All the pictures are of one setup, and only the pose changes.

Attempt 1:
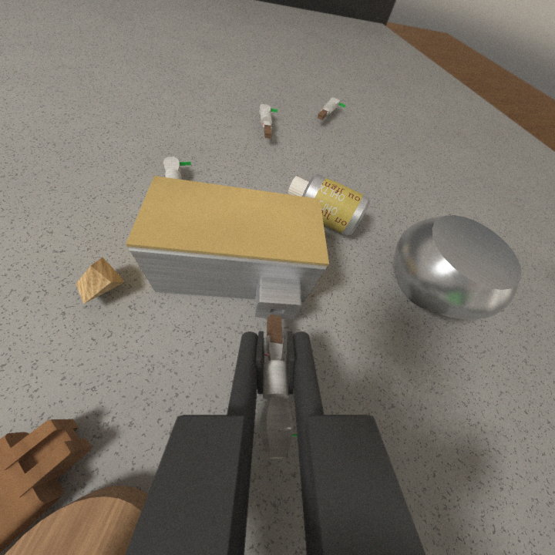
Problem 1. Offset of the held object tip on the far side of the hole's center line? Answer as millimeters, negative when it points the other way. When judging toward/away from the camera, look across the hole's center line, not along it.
+0.9
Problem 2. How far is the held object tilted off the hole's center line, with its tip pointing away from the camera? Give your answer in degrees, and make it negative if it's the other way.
+10
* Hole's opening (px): (277, 311)
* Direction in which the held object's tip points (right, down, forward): [-0.02, -0.76, 0.65]
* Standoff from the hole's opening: 2.8 mm

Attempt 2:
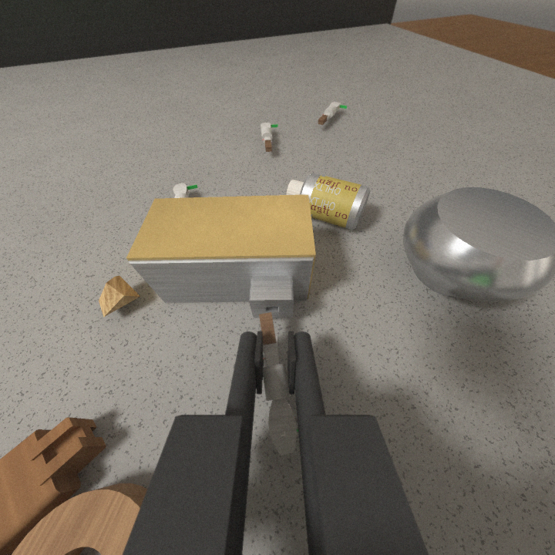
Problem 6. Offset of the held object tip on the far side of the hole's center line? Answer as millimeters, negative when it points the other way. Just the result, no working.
-2.0
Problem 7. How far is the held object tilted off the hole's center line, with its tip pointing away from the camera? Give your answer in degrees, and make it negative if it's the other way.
-10
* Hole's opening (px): (272, 309)
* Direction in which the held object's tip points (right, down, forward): [-0.17, -0.90, 0.40]
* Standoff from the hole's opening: 3.7 mm
